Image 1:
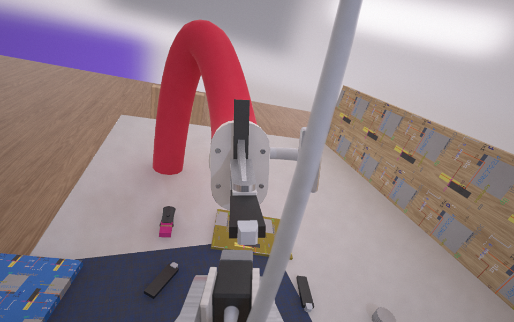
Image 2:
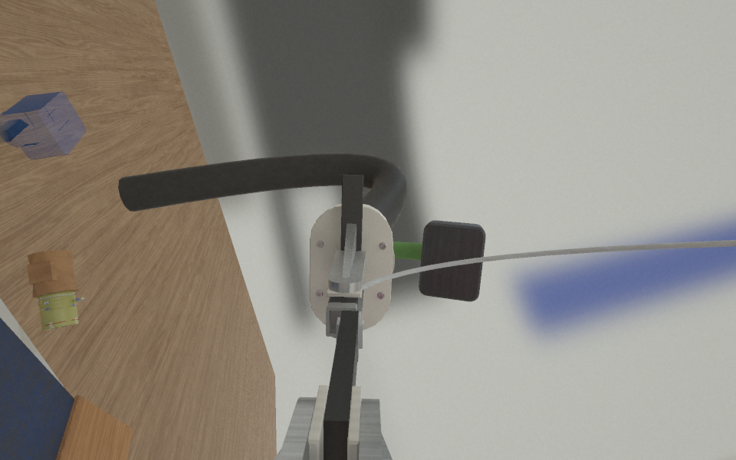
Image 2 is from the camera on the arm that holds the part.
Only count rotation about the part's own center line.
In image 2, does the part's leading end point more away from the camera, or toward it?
away
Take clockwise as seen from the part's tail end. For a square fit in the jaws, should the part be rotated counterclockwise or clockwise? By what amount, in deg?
0°
